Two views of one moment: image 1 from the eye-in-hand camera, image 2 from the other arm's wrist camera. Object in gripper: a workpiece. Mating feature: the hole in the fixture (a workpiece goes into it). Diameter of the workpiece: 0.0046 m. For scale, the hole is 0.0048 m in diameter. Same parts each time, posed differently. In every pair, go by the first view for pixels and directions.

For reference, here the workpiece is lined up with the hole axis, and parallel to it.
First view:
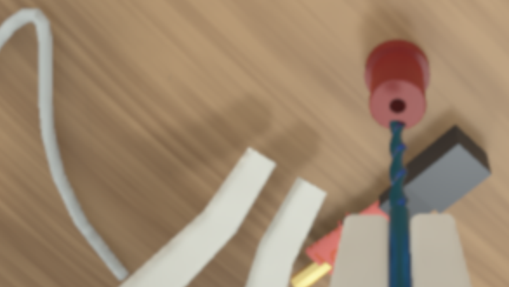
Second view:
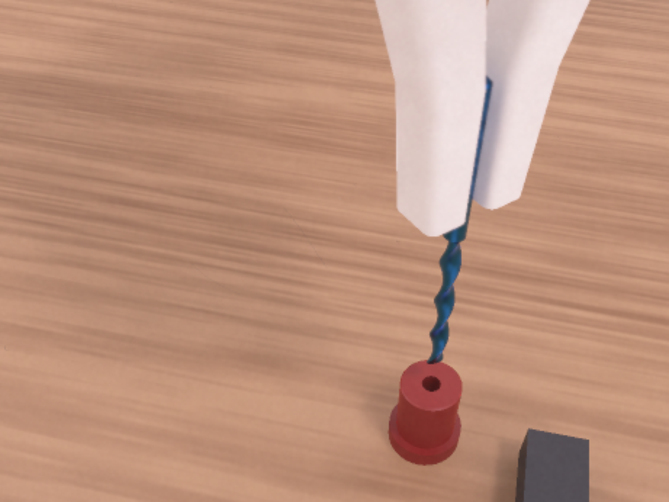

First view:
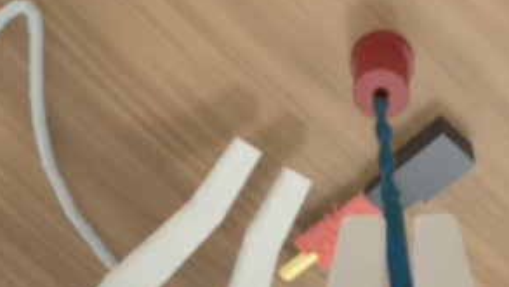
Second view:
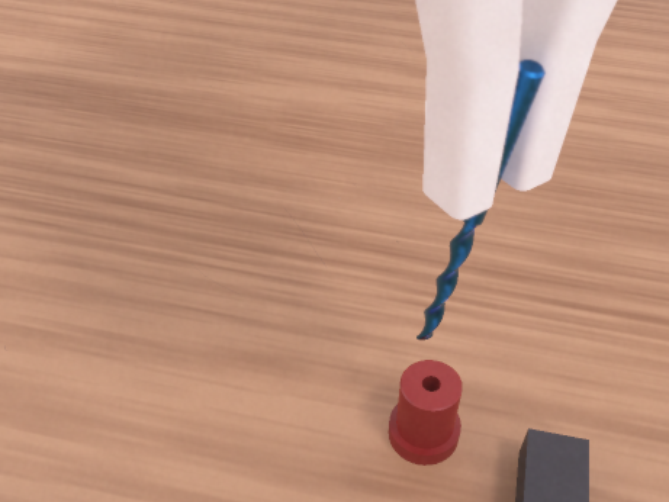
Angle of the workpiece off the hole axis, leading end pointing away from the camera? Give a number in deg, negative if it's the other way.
-8

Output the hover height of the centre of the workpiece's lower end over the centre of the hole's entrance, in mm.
13.7

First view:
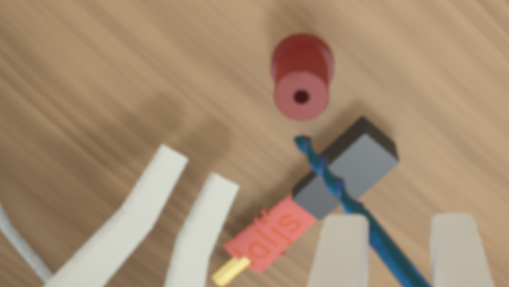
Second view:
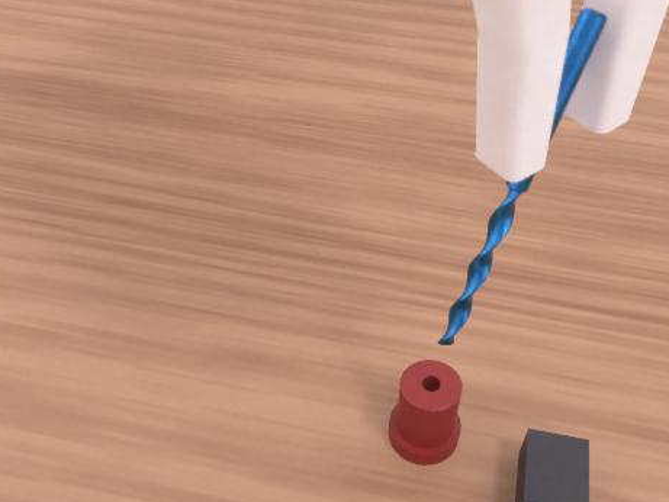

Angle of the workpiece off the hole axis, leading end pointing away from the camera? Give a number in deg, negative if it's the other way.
4

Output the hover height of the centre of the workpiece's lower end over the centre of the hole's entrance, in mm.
19.2

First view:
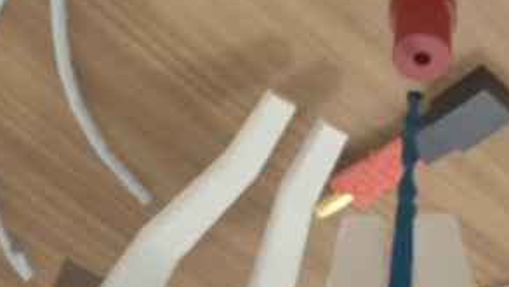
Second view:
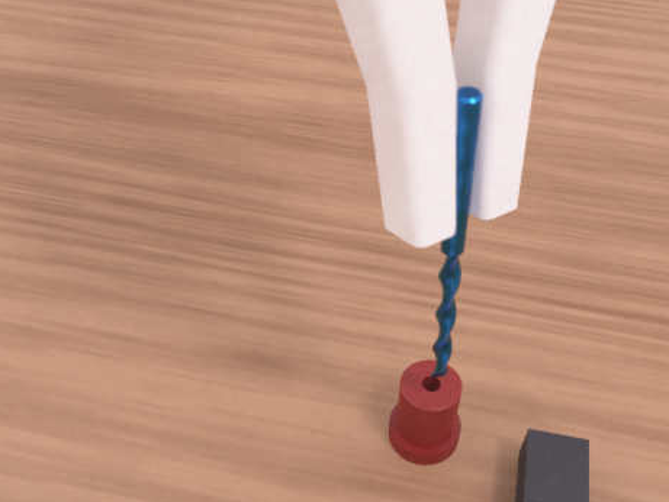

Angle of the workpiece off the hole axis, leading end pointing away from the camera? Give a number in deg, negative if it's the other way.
1

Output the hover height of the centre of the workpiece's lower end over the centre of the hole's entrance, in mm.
10.0

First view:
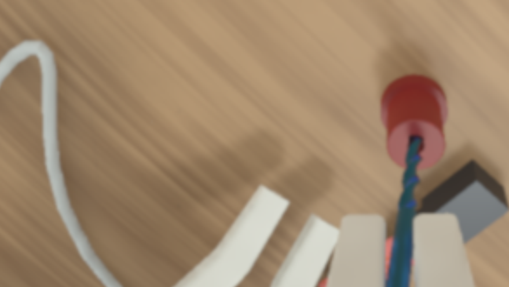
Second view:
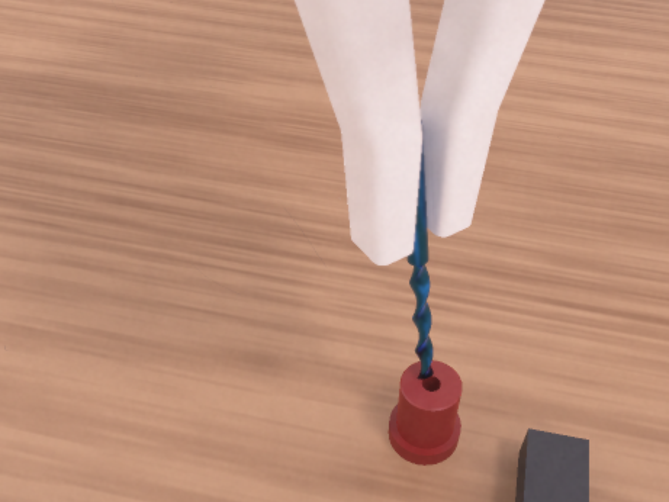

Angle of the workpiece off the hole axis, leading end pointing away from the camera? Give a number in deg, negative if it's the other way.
6

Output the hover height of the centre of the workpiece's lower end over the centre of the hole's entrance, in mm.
0.4

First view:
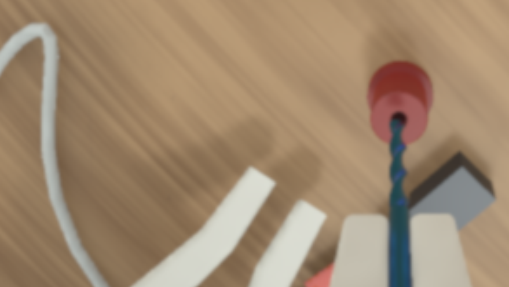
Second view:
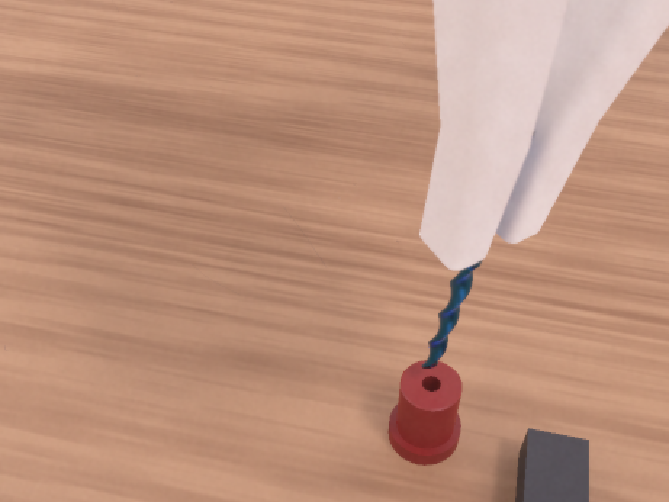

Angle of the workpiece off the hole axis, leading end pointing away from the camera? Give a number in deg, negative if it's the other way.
-8

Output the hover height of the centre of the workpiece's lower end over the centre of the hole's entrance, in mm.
6.6
